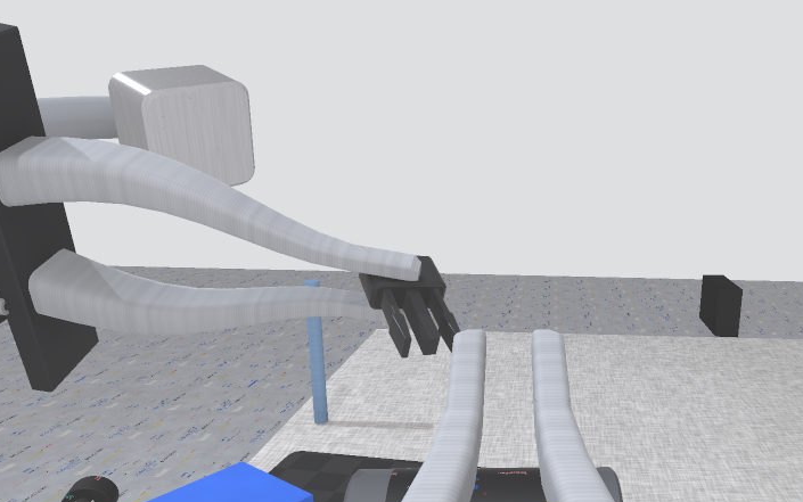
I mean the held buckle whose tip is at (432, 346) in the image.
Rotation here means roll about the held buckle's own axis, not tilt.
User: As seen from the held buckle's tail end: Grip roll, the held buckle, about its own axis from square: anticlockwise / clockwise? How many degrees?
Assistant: 5 degrees anticlockwise
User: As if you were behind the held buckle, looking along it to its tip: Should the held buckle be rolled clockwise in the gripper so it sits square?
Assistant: Yes
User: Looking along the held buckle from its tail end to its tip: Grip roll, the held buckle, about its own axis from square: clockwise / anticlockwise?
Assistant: Anticlockwise
